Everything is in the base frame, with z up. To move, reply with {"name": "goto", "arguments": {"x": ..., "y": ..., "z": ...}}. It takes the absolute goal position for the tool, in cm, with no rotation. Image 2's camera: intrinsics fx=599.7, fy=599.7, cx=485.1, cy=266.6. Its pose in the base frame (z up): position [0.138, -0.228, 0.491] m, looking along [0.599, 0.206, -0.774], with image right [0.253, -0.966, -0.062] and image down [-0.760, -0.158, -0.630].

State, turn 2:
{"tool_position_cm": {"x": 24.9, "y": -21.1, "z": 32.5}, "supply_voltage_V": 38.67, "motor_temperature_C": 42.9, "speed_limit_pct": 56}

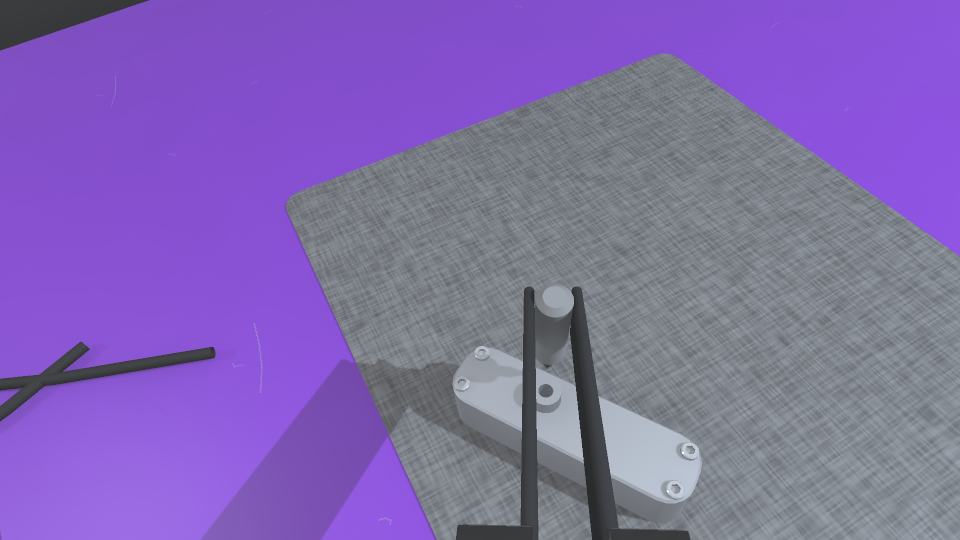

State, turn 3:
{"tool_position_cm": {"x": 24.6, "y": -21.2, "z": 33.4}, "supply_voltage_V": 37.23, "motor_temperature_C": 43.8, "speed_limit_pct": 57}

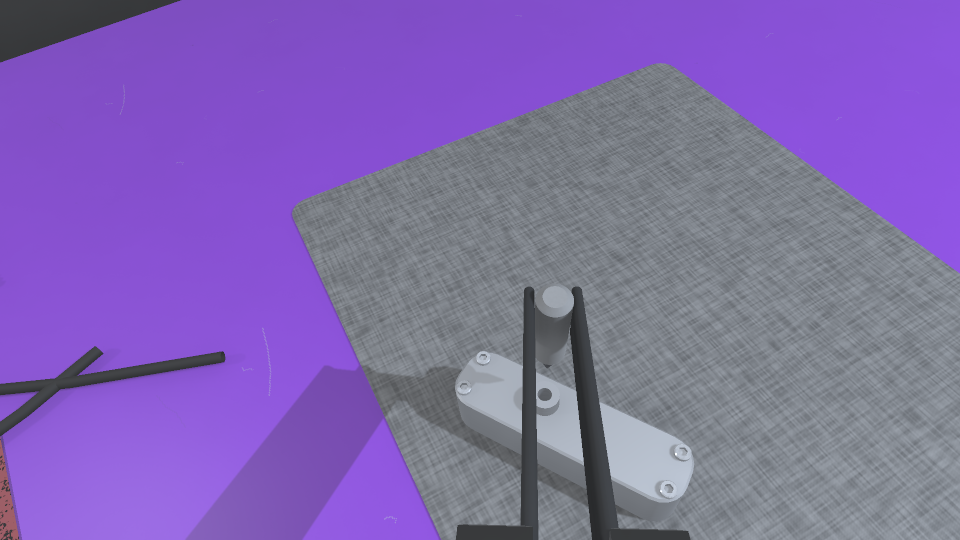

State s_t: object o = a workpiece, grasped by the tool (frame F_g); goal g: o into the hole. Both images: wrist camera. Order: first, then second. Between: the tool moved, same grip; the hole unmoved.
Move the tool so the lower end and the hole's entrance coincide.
{"name": "goto", "arguments": {"x": 24.1, "y": -21.2, "z": 32.4}}
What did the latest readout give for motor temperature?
43.8 C
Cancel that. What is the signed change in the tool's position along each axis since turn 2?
{"x": -0.3, "y": -0.1, "z": 0.9}
